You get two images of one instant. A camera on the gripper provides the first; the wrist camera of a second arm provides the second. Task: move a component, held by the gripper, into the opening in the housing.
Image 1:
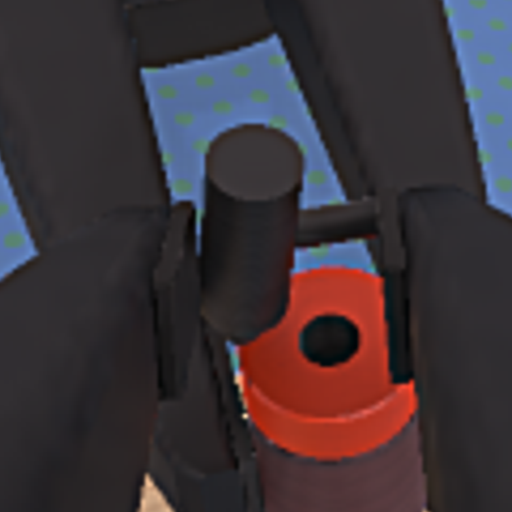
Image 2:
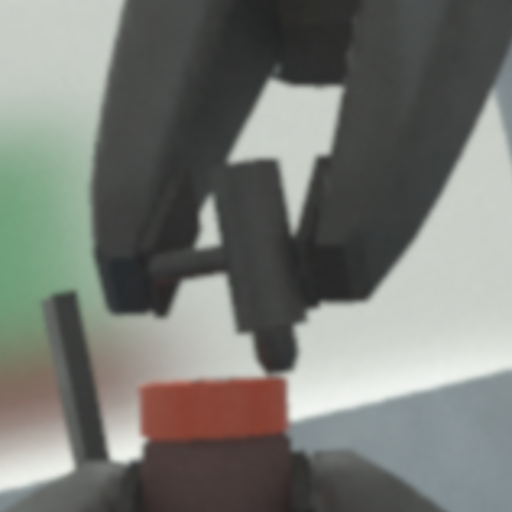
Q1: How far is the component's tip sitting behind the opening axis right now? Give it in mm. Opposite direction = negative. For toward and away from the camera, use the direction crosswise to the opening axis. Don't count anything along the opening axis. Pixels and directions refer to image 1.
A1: 2.4

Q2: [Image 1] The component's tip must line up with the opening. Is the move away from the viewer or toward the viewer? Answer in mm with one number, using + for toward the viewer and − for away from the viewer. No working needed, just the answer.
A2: 2.4

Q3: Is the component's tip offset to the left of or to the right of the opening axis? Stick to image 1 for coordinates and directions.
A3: Left

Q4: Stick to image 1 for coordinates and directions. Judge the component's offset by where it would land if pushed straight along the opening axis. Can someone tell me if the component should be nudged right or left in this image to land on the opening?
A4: It should be nudged right.

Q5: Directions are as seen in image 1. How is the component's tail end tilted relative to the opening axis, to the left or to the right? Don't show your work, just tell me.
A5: Right

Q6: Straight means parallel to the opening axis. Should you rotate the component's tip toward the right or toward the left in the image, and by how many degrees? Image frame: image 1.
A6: Toward the right, 7.6°

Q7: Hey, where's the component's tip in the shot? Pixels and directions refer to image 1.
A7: [240, 331]

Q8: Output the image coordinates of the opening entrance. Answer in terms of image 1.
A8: [329, 339]

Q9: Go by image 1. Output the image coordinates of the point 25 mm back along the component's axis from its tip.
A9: [252, 185]

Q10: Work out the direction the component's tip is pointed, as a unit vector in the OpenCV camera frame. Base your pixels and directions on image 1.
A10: [-0.12, 0.75, 0.65]

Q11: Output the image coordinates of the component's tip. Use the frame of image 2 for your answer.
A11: [280, 374]

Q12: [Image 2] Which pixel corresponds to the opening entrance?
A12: [213, 379]

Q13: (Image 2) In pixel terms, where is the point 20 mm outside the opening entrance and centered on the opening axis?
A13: [206, 234]

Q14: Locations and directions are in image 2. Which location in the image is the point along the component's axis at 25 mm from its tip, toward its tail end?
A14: [248, 193]

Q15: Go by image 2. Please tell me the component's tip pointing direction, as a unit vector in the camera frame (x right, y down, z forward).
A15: [0.18, 0.98, -0.13]

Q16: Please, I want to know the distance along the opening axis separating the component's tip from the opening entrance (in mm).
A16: 0.4 mm

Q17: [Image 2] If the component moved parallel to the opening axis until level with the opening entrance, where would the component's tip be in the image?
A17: [280, 376]

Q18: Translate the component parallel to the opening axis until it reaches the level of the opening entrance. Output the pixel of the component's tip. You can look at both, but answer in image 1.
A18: [240, 334]

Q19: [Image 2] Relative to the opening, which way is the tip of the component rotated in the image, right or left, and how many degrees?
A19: Right, 7.3 degrees
